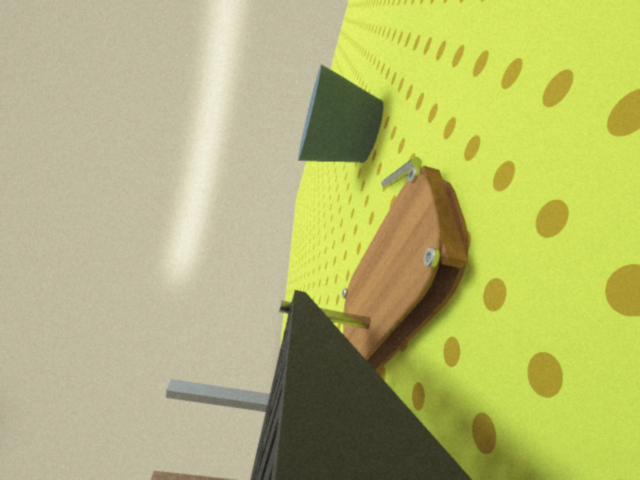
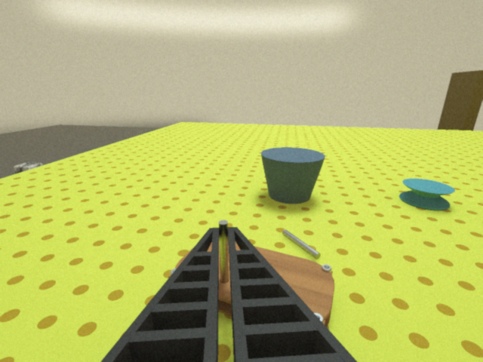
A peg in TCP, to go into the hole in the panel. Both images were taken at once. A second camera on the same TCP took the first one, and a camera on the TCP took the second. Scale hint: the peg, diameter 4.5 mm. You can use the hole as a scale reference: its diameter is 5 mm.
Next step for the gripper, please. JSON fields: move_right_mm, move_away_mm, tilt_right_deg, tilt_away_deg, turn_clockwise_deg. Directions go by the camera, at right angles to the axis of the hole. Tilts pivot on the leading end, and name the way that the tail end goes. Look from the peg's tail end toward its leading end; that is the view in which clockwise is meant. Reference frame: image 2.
{"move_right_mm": -0.1, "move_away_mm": 0.1, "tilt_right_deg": 0, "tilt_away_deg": 0, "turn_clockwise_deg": 0}
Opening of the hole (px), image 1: (368, 323)
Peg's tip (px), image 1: (367, 323)
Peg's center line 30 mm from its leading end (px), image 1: (291, 308)
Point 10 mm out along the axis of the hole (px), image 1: (343, 318)
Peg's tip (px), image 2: (224, 279)
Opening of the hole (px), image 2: (224, 279)
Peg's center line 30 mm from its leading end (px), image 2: (223, 229)
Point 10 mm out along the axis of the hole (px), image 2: (223, 264)
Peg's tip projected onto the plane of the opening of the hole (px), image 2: (224, 280)
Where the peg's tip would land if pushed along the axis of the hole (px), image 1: (368, 323)
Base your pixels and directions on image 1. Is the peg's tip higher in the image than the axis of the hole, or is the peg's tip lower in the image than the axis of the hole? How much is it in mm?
0.0 mm
